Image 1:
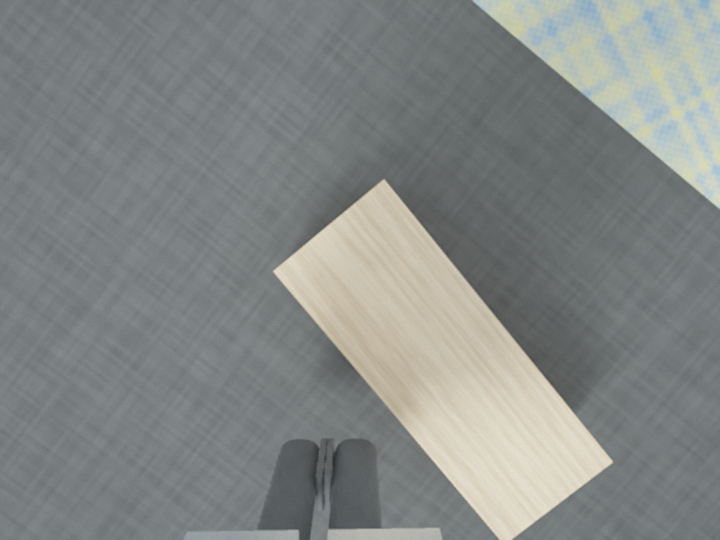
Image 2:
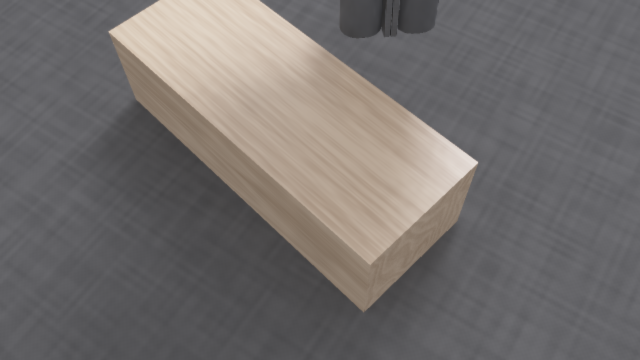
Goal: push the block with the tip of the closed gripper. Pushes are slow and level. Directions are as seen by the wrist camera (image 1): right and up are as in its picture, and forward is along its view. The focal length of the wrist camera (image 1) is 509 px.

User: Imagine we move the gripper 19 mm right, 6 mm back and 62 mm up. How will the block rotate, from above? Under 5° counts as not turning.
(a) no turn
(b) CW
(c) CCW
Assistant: b
